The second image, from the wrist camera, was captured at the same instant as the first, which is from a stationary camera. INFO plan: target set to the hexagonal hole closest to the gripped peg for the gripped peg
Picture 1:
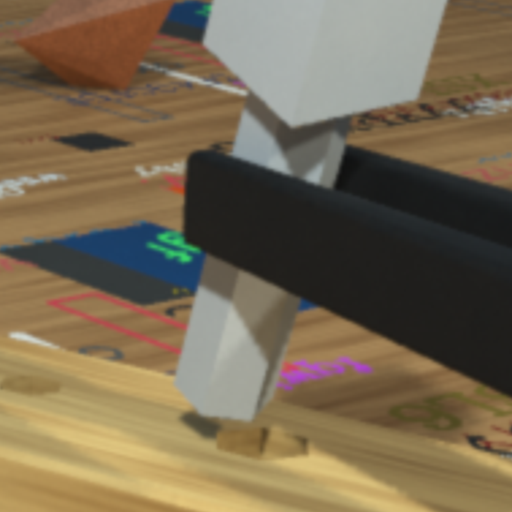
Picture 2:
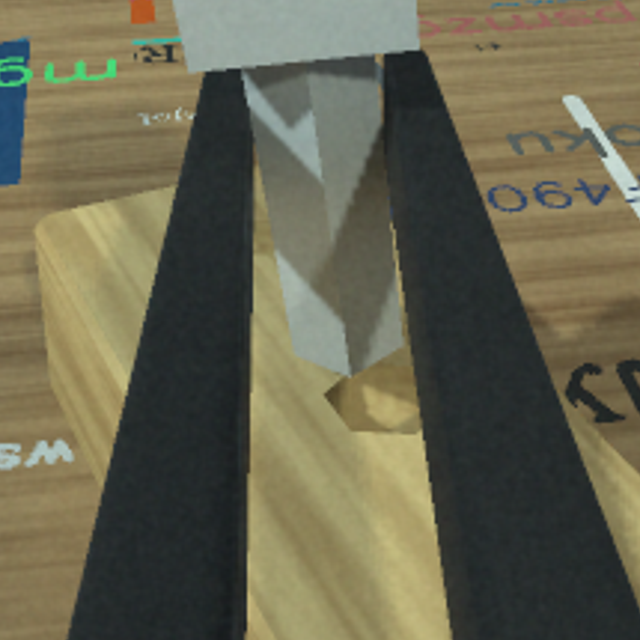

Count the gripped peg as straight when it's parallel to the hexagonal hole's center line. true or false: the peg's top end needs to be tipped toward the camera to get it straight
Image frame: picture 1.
false
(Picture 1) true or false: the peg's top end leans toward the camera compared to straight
true
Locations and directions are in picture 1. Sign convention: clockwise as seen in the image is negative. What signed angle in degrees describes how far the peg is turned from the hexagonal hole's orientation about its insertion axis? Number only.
-23
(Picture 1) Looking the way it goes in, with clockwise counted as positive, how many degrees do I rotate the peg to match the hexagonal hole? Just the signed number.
-23
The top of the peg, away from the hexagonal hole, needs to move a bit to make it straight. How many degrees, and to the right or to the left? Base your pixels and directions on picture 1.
9° to the left
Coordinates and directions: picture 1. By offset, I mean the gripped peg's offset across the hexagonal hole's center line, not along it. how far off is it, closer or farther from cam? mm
farther, 0.8 mm
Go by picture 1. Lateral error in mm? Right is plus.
-5.5 mm
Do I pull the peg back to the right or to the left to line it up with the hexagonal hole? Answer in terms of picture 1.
right
